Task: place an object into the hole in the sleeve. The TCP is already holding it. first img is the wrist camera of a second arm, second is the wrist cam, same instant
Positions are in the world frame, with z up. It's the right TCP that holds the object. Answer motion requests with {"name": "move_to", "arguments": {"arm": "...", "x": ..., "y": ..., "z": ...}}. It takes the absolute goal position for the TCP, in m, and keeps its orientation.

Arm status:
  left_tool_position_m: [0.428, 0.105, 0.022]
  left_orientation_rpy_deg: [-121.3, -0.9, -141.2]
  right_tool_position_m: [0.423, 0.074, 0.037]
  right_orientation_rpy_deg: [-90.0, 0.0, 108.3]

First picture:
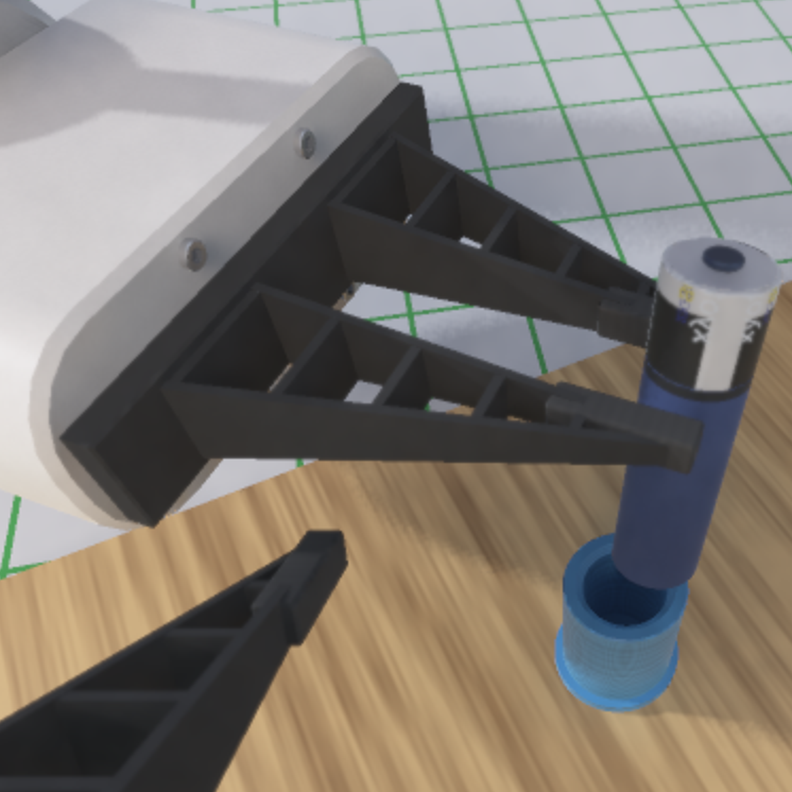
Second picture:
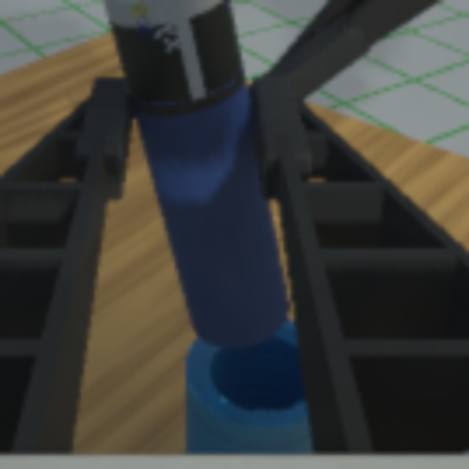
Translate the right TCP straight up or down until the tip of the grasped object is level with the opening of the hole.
{"name": "move_to", "arguments": {"arm": "right", "x": 0.423, "y": 0.074, "z": 0.029}}
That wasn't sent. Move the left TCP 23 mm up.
{"name": "move_to", "arguments": {"arm": "left", "x": 0.428, "y": 0.105, "z": 0.045}}
